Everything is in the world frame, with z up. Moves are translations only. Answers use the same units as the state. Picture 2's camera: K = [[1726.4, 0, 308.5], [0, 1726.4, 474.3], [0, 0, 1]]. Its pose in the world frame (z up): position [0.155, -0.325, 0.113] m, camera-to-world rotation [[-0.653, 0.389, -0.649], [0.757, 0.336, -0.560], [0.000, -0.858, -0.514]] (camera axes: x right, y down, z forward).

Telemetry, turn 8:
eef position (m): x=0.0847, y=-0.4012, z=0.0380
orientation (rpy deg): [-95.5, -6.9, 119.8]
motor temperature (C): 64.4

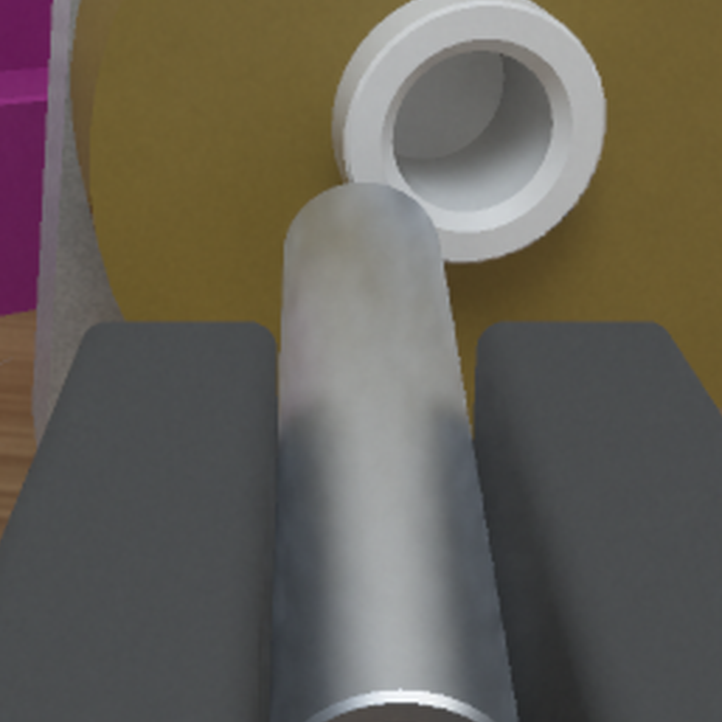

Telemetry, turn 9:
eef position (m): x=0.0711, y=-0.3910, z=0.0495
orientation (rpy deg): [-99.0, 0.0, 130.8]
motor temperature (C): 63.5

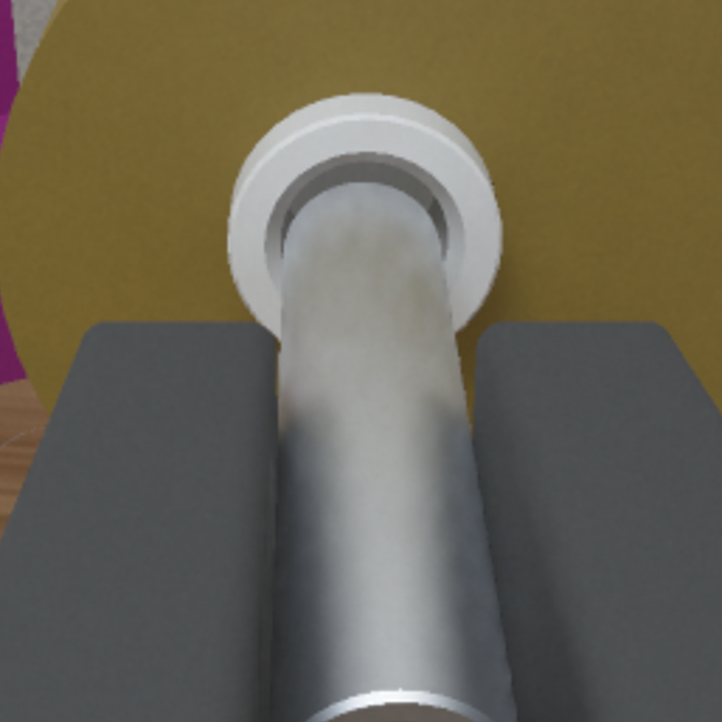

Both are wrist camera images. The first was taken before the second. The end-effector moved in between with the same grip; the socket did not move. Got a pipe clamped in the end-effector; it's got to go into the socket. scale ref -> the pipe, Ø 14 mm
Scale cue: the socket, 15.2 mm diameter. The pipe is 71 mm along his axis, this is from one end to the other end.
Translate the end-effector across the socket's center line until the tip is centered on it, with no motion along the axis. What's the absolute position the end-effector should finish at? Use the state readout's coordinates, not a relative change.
x=0.0709, y=-0.3908, z=0.0495
